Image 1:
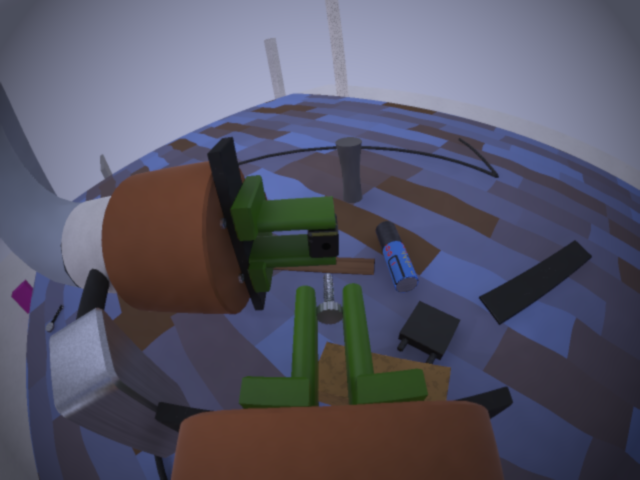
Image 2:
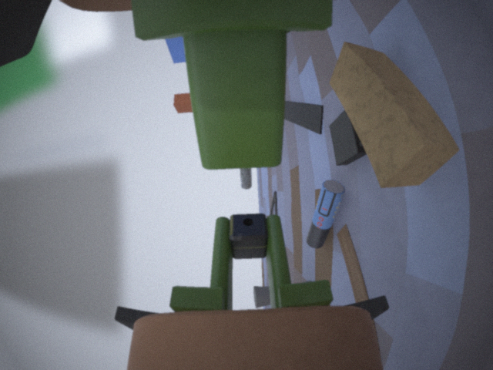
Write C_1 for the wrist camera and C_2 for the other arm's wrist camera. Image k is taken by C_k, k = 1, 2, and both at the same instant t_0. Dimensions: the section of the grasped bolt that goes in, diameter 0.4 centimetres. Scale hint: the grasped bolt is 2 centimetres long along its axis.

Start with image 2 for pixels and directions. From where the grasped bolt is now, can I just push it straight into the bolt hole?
Yes. It's lined up and straight, so guide it straight in.
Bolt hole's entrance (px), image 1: (326, 246)
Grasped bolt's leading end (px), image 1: (327, 276)
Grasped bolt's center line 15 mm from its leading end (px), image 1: (329, 306)
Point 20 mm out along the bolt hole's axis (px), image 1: (327, 278)
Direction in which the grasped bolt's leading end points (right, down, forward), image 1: [-0.01, -0.63, 0.78]
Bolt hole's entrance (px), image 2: (248, 222)
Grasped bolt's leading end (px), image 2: (246, 186)
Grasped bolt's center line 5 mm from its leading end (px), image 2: (245, 174)
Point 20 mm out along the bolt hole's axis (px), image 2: (246, 184)
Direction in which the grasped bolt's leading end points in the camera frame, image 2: [0.03, 0.76, 0.65]
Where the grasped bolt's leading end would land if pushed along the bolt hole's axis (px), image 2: (247, 221)
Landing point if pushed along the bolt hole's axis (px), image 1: (326, 246)
